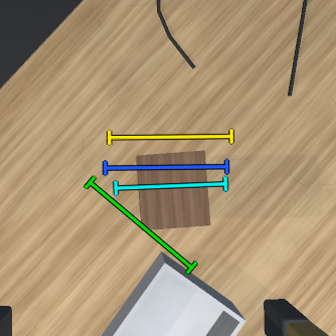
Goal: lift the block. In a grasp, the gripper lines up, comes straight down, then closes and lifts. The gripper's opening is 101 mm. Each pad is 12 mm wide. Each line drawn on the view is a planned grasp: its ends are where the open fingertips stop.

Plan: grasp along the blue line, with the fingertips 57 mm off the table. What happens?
It's held firmly, and lifts cleanly.
